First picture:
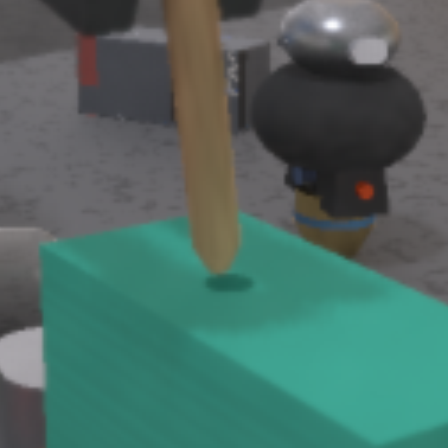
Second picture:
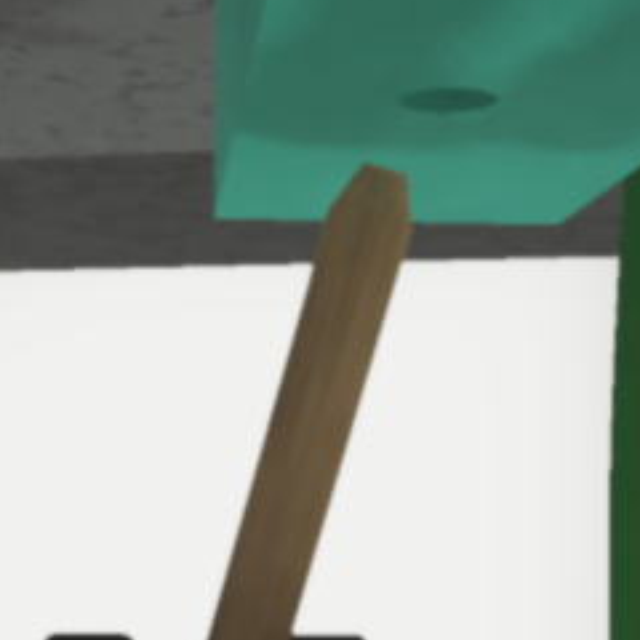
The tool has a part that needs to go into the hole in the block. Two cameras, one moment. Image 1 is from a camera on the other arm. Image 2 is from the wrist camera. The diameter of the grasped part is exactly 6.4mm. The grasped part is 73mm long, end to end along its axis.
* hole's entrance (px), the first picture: [228, 282]
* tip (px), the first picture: [218, 266]
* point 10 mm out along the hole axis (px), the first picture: [229, 213]
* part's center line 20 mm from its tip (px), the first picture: [205, 139]
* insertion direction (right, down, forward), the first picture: [0.02, 0.93, 0.36]
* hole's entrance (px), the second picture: [447, 100]
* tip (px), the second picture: [385, 168]
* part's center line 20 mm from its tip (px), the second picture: [308, 431]
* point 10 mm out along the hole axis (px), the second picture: [446, 242]
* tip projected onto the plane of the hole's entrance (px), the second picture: [385, 110]
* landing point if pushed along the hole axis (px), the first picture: [218, 295]
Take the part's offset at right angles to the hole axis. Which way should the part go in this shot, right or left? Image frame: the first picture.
It should go right.
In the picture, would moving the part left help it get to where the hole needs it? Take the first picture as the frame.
No
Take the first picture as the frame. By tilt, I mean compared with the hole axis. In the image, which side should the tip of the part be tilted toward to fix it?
Left
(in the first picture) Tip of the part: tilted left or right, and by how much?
Right by 5°
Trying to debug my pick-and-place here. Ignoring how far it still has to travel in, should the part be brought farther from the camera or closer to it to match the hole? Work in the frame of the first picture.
Farther
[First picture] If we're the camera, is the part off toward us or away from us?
toward us
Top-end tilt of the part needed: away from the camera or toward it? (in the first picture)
The top end needs tilting 18° away from the camera.
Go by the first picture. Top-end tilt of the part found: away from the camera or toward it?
The top end is tilted 18° toward the camera.
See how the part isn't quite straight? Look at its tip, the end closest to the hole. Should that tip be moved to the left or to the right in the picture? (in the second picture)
Left
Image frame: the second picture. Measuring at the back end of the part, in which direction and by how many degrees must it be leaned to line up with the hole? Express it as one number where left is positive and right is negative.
-16°
